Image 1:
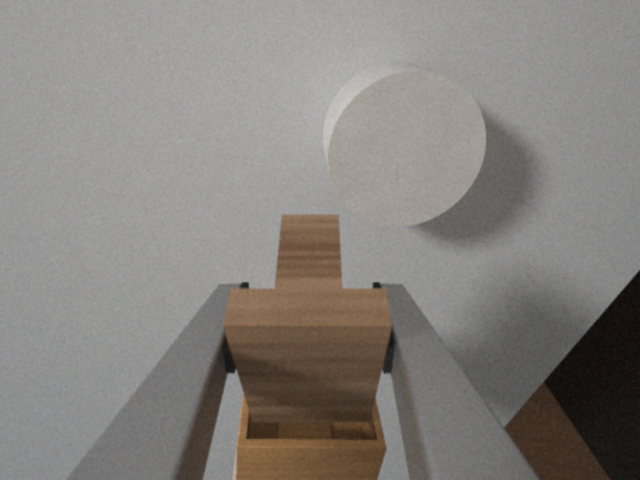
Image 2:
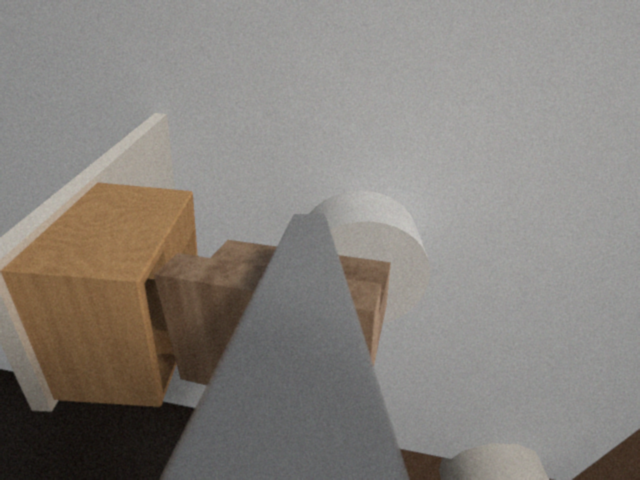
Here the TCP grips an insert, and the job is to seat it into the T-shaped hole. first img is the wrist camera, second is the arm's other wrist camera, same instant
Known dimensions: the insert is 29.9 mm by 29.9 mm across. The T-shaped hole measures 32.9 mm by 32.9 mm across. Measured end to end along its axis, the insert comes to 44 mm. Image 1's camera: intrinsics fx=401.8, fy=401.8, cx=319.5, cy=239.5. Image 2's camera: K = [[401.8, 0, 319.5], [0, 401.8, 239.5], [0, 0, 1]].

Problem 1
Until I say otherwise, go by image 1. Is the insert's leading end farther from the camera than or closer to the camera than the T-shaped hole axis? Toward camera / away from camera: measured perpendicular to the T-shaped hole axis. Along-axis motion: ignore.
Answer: Farther
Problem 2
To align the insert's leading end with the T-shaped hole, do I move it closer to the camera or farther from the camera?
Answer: Closer
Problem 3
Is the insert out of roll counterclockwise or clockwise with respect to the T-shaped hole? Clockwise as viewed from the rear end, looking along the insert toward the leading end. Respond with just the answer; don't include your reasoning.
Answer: Clockwise
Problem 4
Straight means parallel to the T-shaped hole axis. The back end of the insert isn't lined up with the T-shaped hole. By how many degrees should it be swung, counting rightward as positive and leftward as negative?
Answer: +4°
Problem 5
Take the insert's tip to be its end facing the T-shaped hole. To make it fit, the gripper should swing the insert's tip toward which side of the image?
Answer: Left
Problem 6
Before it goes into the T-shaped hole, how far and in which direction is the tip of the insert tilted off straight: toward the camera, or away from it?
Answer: 16° away from the camera
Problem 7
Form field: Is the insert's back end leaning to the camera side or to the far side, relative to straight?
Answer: The back end leans 16° to the camera side.
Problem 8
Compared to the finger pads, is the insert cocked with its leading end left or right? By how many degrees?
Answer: 0°
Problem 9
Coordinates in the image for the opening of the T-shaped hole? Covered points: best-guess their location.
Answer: [310, 385]
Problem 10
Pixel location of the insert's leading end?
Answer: [312, 367]
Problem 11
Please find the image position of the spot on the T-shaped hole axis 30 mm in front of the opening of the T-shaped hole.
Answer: [321, 302]
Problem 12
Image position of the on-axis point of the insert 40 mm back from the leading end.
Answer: [309, 275]
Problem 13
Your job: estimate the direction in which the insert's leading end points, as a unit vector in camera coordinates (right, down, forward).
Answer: [0.00, 0.71, 0.71]
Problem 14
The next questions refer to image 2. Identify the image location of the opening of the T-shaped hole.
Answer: [178, 292]
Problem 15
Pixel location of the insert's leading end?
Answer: [203, 291]
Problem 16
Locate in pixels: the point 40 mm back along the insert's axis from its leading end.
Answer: [362, 319]
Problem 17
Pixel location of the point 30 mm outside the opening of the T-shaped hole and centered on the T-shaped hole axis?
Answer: [300, 302]
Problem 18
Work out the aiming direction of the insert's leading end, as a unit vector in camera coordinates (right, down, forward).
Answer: [-0.96, -0.13, 0.23]
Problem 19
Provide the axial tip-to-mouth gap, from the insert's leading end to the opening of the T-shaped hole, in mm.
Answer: 6 mm
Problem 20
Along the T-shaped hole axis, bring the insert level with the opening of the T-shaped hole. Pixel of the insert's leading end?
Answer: [179, 289]
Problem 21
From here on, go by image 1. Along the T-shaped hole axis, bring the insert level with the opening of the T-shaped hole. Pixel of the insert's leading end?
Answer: [310, 381]
